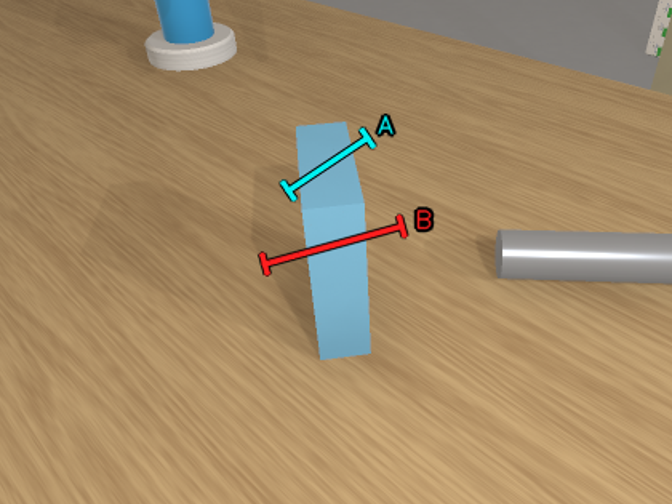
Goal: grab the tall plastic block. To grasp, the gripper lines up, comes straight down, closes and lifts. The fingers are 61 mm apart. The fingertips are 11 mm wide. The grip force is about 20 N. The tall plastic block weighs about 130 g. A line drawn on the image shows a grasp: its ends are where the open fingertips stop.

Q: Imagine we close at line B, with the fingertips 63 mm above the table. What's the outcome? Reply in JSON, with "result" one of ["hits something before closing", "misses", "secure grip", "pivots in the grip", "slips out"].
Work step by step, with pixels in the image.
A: Open fingertips: (264, 264) and (401, 226)
Way in: clear.
The fingers overlap it by 25 mm from their tips.
Width at the pads: 26 mm
Once gripped, the pads press on it about 5° from head-on.
Weight: about 130 g
Center of mass: (333, 239), 27 mm horizontally from the middle of where it's gripped
The pads can hold that.
Answer: {"result": "secure grip"}
